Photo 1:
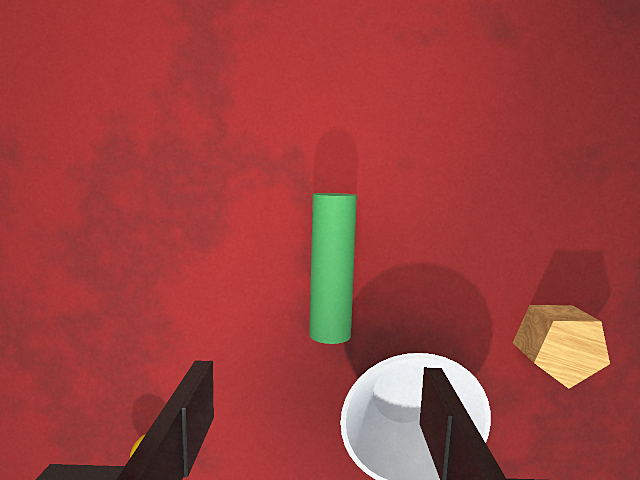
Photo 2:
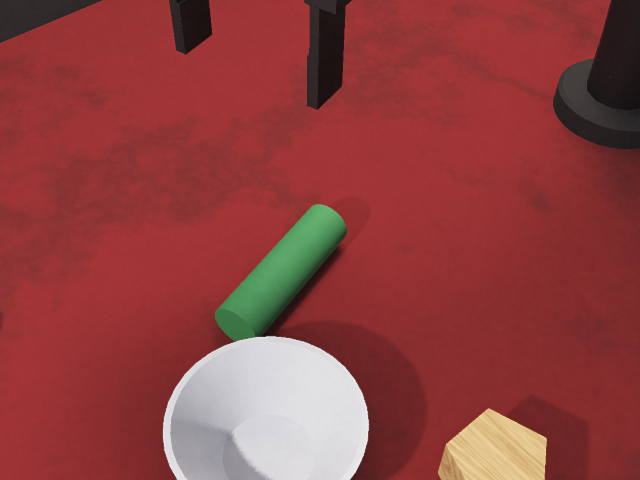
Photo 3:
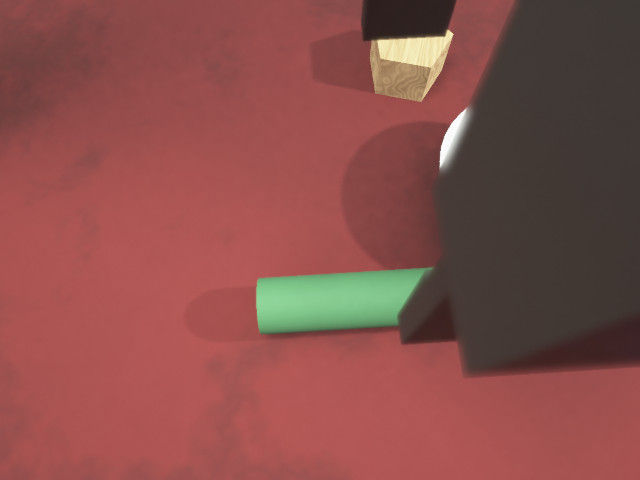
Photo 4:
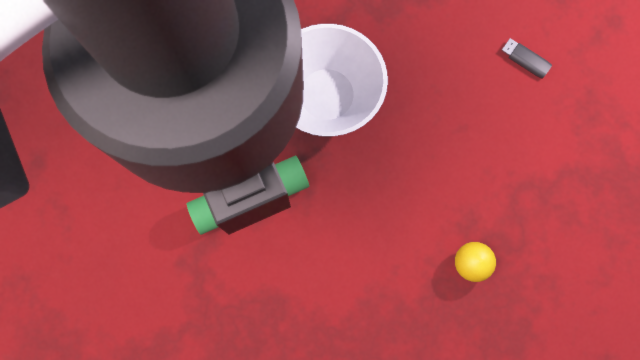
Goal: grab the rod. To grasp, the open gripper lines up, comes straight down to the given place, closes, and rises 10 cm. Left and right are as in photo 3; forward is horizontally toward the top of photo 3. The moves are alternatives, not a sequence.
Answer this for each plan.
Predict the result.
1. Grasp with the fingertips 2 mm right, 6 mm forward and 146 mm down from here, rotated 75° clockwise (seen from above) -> A finger hits the rod on the way in.
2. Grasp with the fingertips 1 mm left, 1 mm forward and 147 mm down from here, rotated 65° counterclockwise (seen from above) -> A finger hits the rod on the way in.
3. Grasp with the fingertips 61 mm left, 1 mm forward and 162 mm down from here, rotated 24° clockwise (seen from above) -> It slips out as the fingers close.
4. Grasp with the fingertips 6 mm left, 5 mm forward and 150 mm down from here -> It's held firmly, and lifts cleanly.
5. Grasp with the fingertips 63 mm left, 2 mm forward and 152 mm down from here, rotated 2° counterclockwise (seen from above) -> It's held firmly, and lifts cleanly.
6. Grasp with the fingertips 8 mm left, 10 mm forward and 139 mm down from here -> It slips out of the fingers as they lift.
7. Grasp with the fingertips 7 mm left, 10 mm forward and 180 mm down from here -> A finger hits the table on the way in.
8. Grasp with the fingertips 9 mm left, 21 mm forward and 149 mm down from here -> It's held firmly, and lifts cleanly.
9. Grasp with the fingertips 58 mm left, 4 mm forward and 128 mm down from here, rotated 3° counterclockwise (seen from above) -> The fingers miss it, and close on air.
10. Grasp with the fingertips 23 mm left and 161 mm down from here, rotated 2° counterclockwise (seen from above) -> It's held firmly, and lifts cleanly.
